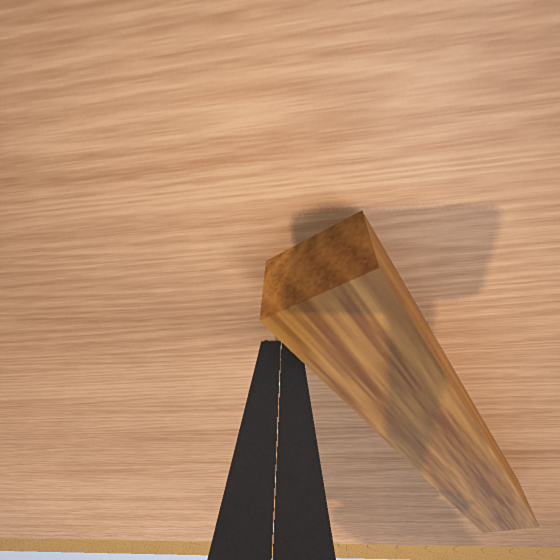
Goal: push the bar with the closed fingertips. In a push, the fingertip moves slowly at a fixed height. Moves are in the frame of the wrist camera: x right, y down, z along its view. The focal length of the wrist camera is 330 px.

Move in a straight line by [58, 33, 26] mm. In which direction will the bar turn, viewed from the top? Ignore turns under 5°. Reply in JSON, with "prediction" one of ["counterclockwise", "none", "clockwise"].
{"prediction": "clockwise"}

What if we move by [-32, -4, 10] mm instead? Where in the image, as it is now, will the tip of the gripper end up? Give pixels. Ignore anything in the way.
[185, 334]

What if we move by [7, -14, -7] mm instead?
[305, 310]
